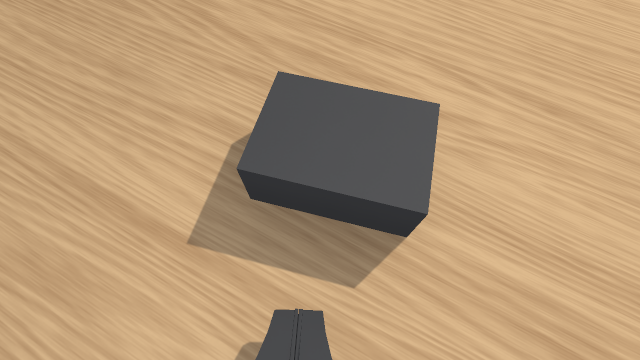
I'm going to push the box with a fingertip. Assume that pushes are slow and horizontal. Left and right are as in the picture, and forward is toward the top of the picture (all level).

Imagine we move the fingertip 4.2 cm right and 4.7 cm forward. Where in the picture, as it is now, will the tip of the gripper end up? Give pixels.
(417, 177)

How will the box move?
It slides, and turns counterclockwise by about 30° (seen from above).

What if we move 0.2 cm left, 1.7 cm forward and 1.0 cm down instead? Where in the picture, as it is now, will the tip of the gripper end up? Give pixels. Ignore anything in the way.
(295, 265)

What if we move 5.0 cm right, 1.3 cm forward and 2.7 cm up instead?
(502, 252)
